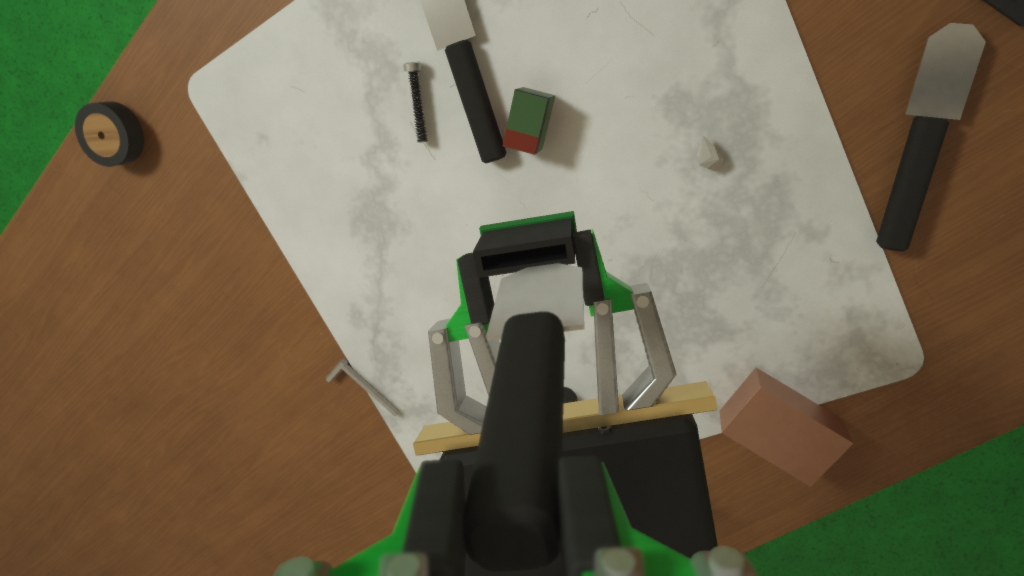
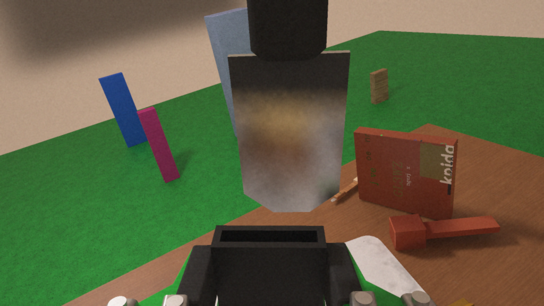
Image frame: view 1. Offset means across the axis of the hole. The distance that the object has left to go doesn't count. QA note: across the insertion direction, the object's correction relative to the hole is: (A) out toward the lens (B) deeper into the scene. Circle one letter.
B
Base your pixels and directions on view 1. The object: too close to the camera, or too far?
Too close
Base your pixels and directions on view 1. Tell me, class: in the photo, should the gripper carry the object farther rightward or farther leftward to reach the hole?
It should carry it farther leftward.
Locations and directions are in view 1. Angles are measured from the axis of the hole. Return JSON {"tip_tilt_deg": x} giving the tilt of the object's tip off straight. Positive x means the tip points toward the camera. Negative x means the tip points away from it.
{"tip_tilt_deg": 6}
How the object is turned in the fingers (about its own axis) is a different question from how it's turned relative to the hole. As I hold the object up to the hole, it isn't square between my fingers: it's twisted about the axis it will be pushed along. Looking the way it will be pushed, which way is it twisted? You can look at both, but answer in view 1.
Counterclockwise
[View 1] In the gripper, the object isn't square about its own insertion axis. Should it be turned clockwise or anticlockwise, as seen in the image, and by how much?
clockwise, 9°
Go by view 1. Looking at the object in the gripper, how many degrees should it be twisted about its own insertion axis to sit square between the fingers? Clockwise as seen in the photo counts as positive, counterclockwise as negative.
9°
